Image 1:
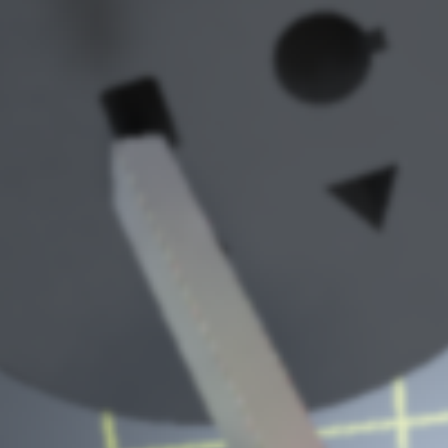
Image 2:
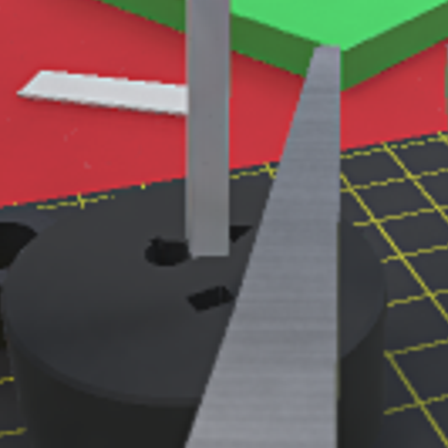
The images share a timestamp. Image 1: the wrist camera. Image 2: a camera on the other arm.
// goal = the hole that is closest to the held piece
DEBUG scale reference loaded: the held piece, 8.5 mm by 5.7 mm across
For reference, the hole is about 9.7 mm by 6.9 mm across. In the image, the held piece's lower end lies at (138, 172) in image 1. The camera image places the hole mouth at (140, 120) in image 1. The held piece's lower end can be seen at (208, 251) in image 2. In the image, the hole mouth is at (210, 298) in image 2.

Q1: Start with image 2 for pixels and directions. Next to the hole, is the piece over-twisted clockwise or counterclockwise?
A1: clockwise
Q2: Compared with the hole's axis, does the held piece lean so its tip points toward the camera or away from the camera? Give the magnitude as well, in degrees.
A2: 12° toward
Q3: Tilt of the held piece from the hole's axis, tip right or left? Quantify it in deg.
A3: 4° left
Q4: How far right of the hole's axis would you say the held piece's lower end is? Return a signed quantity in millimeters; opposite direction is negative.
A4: 0
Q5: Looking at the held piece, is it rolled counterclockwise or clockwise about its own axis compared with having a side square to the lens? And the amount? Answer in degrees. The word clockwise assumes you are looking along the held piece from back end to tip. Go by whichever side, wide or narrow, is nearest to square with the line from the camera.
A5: Unclear from this view: somewhere between 13° clockwise and 24° counterclockwise. A closer look or another angle would help.
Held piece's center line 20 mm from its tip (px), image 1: (186, 269)
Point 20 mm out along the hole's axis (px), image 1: (148, 197)
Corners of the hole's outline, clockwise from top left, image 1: (97, 93), (154, 73), (182, 146), (126, 166)
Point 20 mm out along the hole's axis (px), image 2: (204, 222)
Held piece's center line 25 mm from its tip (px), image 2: (208, 141)
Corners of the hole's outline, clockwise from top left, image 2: (184, 297), (221, 284), (236, 299), (198, 312)
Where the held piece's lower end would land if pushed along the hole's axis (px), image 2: (212, 299)
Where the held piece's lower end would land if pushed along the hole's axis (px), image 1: (133, 123)
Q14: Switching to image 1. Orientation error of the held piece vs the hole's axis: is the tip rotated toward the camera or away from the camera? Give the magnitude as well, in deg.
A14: 6° toward
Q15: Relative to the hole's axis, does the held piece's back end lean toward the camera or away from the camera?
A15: Away
